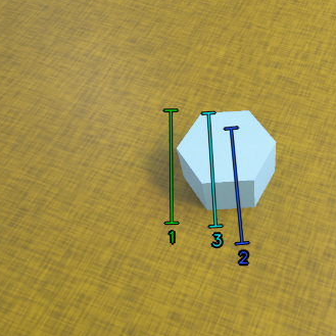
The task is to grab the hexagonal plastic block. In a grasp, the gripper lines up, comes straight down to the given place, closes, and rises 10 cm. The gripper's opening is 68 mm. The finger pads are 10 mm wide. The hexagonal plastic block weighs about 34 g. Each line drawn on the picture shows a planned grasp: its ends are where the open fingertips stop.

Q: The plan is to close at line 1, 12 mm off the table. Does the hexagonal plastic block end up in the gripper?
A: No
